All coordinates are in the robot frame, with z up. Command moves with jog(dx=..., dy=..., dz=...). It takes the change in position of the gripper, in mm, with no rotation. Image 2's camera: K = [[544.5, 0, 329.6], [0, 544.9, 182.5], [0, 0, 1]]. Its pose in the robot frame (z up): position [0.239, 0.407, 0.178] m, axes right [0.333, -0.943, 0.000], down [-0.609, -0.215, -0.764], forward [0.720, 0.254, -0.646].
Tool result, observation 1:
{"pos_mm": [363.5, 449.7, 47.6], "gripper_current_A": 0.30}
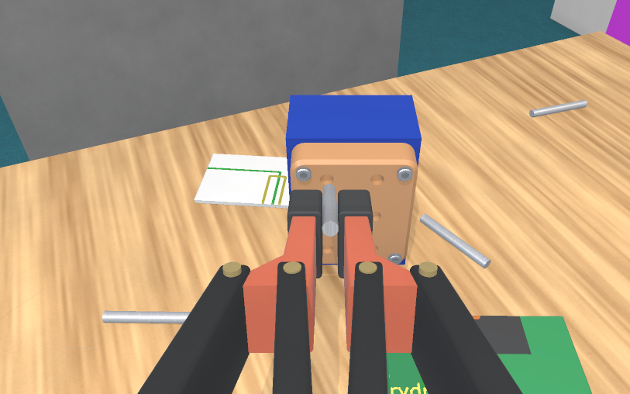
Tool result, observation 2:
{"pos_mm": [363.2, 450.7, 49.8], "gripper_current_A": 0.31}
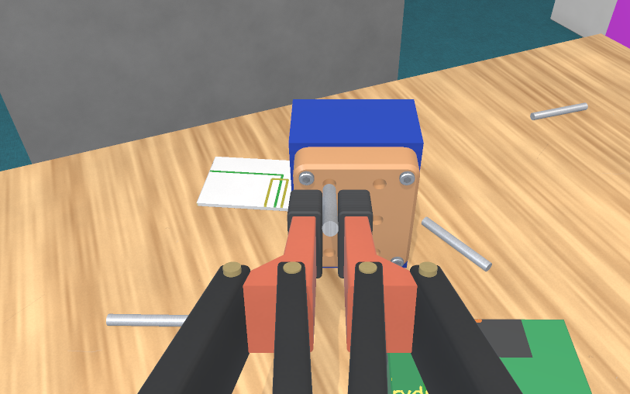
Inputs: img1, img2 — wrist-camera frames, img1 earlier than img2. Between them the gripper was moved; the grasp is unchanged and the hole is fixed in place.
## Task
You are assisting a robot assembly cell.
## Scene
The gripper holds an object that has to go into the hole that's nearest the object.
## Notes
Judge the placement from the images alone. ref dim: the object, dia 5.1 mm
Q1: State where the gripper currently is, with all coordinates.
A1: [363.2, 450.7, 49.8]

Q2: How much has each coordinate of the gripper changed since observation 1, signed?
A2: [-0.3, 1.0, 2.2]
